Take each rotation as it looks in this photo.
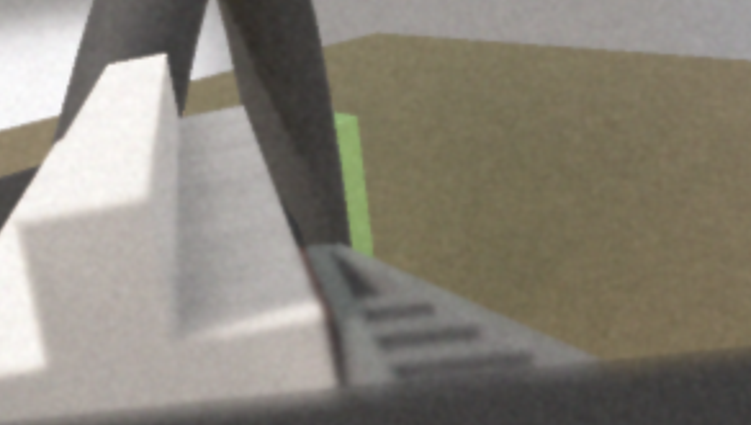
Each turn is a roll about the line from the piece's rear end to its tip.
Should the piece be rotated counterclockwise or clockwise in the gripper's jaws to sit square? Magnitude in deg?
4° clockwise
